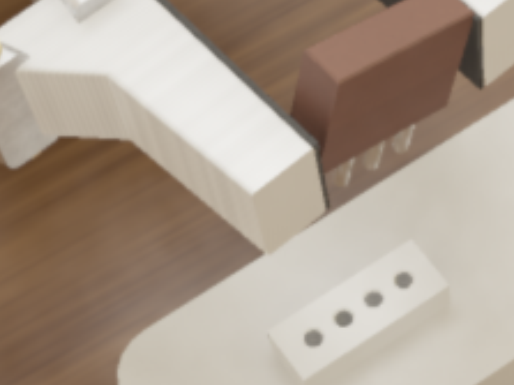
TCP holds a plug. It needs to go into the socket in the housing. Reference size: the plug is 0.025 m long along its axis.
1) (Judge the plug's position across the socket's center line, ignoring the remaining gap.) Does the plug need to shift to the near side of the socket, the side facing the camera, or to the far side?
near

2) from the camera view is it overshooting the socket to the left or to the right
to the right

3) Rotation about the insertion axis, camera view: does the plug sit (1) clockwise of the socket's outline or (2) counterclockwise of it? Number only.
2

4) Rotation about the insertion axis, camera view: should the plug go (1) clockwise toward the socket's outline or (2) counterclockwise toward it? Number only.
1

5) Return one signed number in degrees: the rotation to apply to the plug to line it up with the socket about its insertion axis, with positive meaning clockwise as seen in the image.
6.7

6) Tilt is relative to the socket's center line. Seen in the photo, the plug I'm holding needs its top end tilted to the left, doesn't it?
Yes

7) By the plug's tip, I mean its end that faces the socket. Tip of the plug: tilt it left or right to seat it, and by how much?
Right by 15.4°

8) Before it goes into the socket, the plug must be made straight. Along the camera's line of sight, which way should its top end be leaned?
Toward the camera

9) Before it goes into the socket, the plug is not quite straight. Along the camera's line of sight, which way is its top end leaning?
Away from the camera

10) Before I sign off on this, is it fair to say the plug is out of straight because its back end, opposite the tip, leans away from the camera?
Yes
